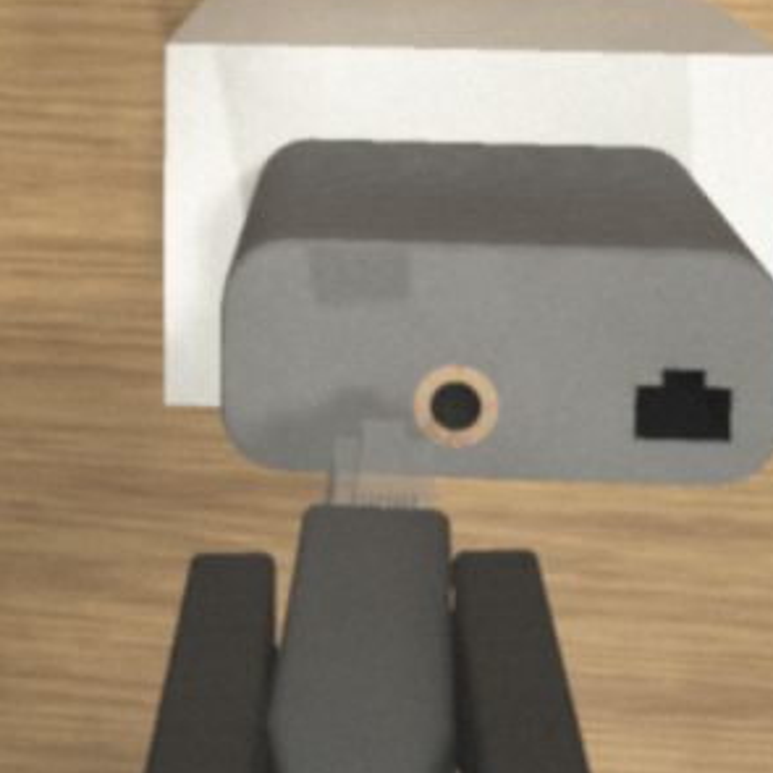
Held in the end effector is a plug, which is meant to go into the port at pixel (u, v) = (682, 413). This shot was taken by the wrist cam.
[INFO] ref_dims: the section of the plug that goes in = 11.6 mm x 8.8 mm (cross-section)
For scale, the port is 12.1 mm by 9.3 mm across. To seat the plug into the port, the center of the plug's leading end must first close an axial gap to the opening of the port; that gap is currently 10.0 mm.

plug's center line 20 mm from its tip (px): (374, 598)
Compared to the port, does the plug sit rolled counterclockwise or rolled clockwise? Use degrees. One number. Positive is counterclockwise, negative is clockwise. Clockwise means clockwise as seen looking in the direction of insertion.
2
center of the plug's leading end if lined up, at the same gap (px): (708, 465)
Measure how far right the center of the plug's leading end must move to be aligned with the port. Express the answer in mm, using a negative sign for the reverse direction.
36.4
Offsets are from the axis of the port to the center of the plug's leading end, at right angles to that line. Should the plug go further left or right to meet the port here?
right
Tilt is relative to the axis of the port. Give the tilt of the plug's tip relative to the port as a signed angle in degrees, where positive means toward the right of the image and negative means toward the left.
+3°
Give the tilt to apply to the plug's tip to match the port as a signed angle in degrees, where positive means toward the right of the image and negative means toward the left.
-3°
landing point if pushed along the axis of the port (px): (384, 412)
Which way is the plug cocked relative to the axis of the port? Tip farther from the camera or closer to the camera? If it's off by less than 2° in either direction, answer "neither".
neither
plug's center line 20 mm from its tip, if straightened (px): (384, 599)
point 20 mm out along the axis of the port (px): (738, 528)
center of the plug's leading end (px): (384, 463)
